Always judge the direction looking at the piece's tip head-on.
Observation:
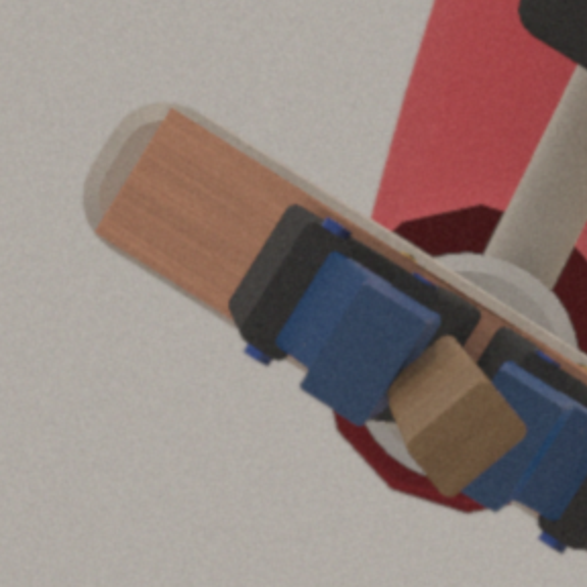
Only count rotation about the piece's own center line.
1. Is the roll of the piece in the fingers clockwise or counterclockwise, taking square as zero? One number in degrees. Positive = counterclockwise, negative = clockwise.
-18
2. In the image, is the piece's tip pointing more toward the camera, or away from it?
Toward
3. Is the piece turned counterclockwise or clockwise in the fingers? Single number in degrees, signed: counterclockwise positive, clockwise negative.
-18
